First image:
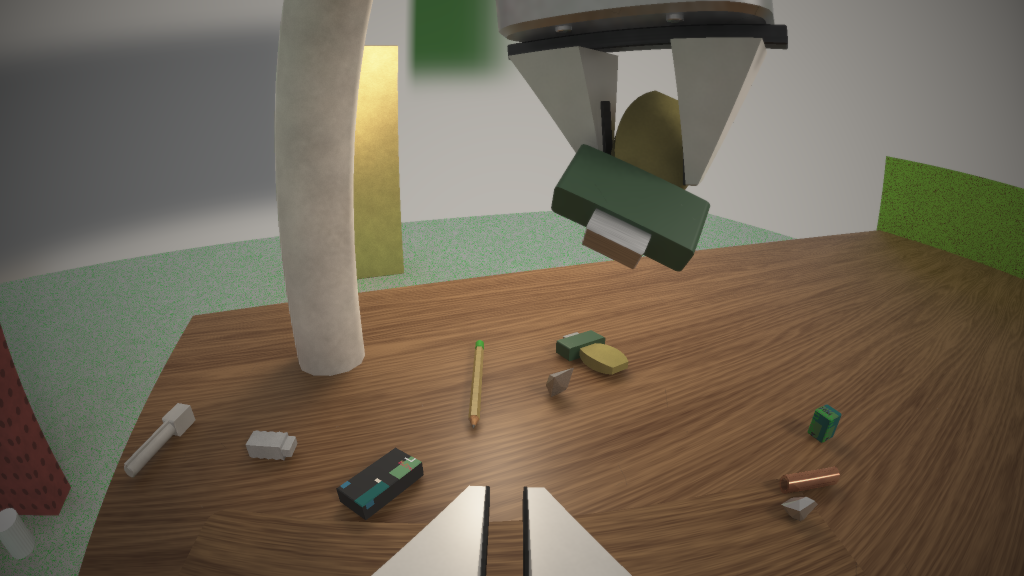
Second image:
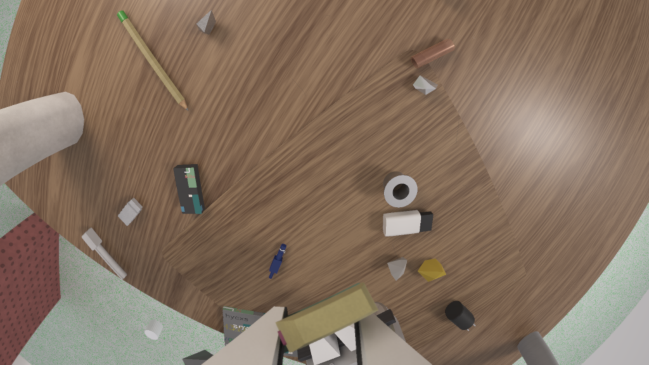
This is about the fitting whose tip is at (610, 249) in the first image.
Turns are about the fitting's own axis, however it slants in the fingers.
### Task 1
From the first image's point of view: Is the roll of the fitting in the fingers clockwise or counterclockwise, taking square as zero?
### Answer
Clockwise
